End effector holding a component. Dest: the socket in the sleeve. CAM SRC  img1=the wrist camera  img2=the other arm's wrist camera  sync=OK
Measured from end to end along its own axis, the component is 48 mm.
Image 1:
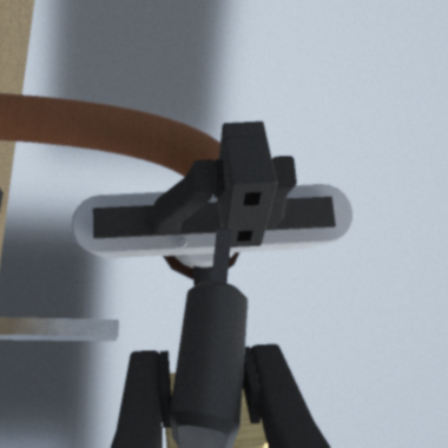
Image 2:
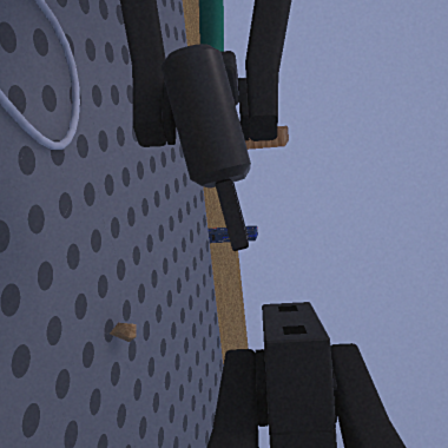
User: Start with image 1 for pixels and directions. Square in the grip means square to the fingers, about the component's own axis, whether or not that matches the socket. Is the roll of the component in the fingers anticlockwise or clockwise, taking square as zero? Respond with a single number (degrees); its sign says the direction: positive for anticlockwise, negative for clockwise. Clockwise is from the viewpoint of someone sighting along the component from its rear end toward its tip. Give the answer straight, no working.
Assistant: 0
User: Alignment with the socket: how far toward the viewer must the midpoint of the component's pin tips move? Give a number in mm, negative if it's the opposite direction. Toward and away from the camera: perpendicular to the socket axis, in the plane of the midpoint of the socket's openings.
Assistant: -11.3
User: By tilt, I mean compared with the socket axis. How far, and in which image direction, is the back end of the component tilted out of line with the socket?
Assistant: 12° to the left
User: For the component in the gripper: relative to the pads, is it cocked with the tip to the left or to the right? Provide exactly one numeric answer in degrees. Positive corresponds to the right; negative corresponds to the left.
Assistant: 12
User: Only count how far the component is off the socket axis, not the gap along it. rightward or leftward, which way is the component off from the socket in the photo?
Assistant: leftward
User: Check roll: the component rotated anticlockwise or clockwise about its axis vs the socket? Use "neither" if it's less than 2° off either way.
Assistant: neither
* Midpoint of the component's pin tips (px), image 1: (221, 253)
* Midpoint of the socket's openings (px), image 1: (248, 218)
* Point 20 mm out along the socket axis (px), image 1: (258, 276)
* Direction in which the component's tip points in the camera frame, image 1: [0.17, -0.79, 0.59]
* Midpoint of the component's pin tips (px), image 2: (241, 244)
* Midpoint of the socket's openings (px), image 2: (290, 318)
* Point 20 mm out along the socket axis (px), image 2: (285, 233)
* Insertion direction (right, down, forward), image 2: [0.05, 1.00, -0.07]
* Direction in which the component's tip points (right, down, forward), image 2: [0.26, 0.96, -0.06]
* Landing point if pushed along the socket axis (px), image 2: (245, 312)
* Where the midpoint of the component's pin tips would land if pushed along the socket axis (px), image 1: (215, 203)
